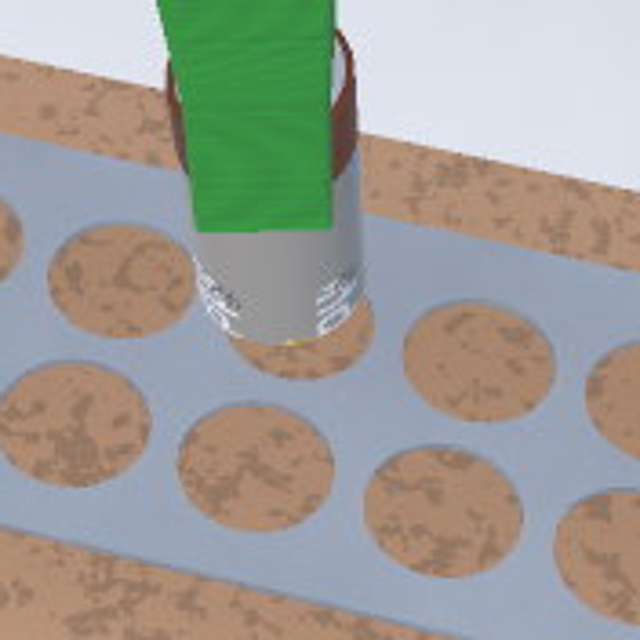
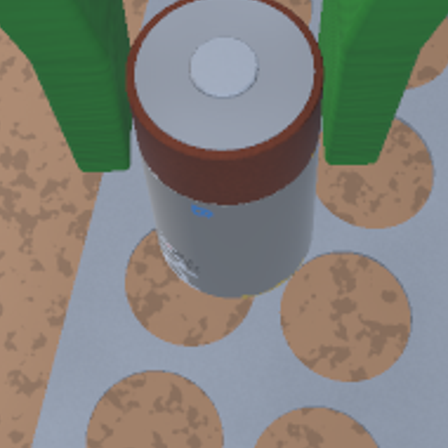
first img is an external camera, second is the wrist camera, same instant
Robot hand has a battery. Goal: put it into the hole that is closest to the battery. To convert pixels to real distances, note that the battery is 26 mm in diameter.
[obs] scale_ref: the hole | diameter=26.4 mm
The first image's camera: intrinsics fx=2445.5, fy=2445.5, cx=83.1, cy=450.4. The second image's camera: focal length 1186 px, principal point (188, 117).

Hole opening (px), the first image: (255, 465)
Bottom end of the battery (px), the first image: (281, 274)
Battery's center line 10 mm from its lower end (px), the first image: (277, 238)
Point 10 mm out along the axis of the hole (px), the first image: (259, 431)
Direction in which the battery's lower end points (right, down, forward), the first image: [0.13, 0.49, 0.86]
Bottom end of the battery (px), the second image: (235, 225)
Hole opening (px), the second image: (190, 280)
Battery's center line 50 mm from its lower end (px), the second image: (224, 70)
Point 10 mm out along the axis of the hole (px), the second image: (191, 268)
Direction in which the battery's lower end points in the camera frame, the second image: [0.06, 0.48, 0.87]
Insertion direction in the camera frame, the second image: [-0.02, 0.37, 0.93]
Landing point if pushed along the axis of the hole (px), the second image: (223, 286)
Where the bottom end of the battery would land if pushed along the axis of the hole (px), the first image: (263, 432)
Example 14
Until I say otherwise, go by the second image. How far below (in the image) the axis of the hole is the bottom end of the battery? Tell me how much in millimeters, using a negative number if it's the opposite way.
+1.1
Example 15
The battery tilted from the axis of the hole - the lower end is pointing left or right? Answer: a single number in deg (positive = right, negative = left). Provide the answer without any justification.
+5
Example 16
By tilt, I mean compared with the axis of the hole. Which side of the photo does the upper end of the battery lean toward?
The left.
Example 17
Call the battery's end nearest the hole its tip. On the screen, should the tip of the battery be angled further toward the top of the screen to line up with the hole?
Yes
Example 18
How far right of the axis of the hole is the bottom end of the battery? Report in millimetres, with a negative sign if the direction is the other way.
+6.6
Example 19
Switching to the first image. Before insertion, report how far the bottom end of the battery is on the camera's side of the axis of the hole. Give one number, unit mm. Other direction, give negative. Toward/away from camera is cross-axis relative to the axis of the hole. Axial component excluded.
-6.7
